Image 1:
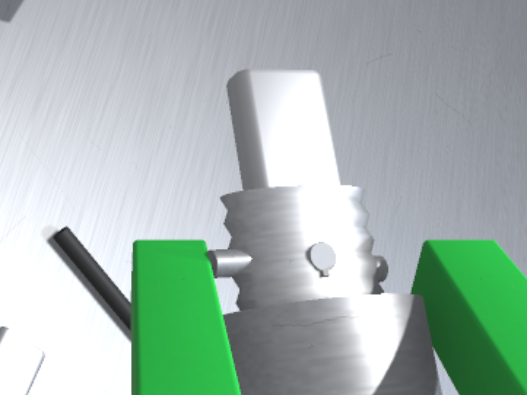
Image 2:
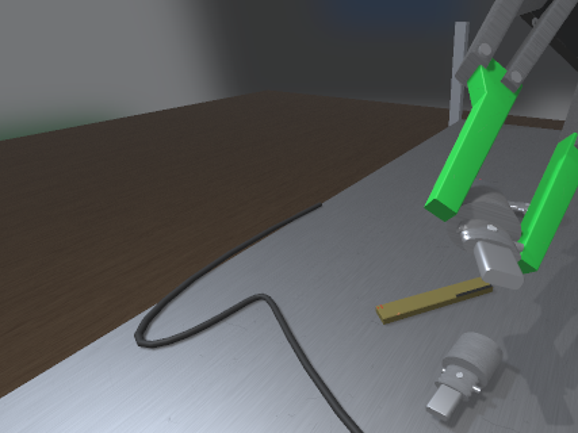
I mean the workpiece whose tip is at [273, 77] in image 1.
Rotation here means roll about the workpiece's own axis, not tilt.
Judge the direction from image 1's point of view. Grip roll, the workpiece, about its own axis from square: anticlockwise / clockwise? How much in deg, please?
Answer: 17 degrees clockwise
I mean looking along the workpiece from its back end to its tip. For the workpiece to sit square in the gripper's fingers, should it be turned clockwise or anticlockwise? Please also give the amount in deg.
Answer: 17 degrees anticlockwise
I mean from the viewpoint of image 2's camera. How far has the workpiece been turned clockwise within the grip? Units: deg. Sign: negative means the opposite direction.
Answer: -17
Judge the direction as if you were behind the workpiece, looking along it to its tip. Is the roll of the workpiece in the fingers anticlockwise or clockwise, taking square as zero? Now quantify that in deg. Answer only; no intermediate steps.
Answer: 17 degrees clockwise
